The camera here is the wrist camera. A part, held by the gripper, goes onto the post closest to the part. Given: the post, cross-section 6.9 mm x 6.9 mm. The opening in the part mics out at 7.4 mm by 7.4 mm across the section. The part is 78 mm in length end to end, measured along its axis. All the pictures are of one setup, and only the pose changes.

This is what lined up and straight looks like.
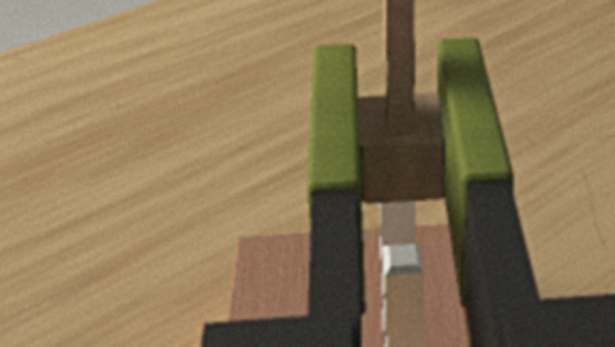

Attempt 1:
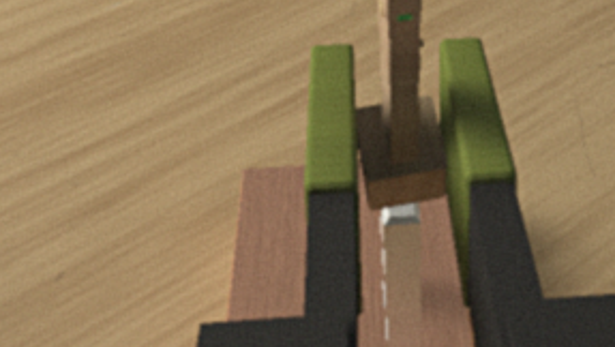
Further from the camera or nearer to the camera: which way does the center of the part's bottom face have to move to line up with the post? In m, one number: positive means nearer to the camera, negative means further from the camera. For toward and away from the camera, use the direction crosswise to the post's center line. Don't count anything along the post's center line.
-0.0036
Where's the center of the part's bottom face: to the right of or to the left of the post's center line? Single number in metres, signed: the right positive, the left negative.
+0.0001

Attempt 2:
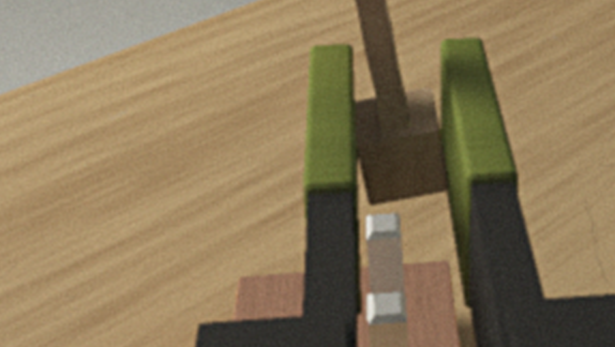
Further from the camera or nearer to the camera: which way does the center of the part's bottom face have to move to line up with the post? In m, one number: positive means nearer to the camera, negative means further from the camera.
+0.0004
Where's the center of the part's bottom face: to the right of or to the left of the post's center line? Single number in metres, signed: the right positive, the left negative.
+0.0049

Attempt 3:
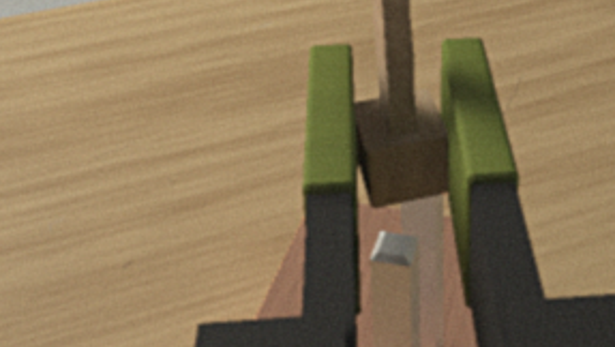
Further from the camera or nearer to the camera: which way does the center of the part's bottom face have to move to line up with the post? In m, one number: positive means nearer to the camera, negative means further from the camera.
+0.0043
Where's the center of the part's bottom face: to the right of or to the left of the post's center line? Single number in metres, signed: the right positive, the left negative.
+0.0016

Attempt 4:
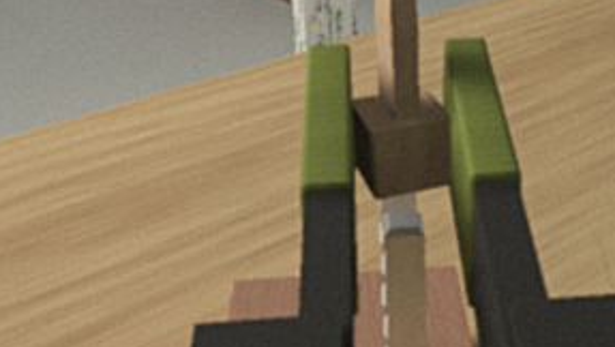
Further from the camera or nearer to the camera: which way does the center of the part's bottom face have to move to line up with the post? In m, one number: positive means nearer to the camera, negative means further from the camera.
-0.0018
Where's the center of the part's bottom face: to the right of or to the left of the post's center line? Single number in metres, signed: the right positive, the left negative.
+0.0002

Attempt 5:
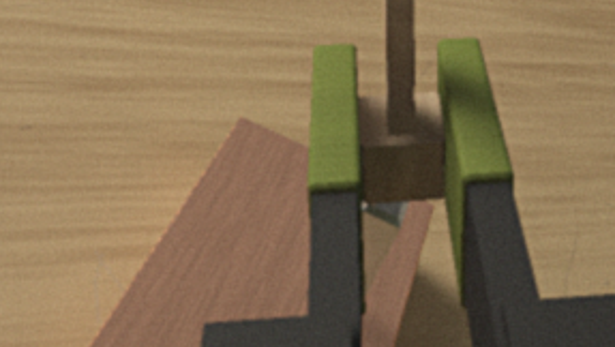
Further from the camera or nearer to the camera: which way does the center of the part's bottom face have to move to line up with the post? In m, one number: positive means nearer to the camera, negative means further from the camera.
+0.0002

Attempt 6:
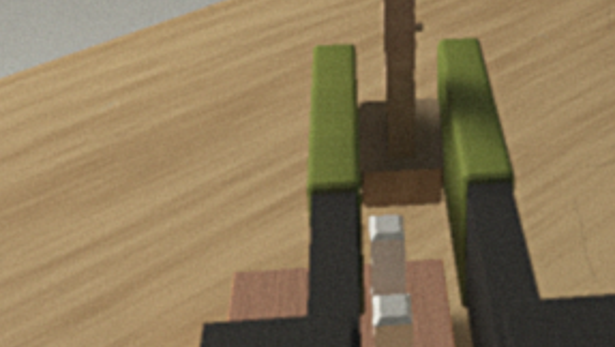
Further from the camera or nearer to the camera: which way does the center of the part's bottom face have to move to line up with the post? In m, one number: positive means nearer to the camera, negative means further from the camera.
+0.0044
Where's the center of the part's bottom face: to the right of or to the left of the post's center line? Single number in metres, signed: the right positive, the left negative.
+0.0020
